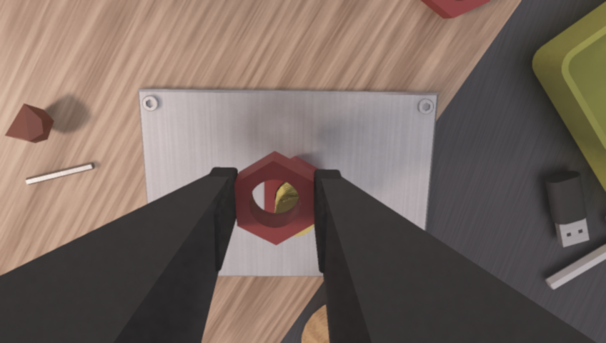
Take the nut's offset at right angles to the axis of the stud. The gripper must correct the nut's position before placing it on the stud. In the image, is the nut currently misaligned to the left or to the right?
To the left
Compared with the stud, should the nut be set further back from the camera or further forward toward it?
Further back
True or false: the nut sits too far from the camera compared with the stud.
False
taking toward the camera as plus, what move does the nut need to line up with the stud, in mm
-11.3 mm
